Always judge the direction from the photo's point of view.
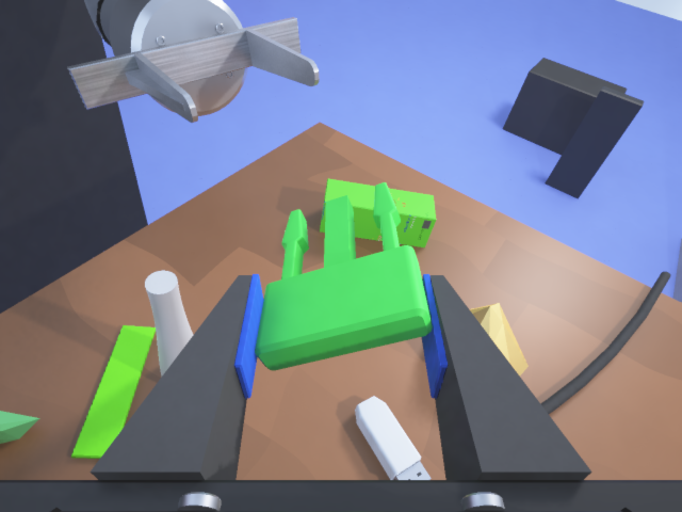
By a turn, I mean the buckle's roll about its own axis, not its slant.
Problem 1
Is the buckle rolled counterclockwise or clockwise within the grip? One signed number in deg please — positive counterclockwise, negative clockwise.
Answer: 20

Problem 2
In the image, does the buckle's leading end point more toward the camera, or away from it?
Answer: Away
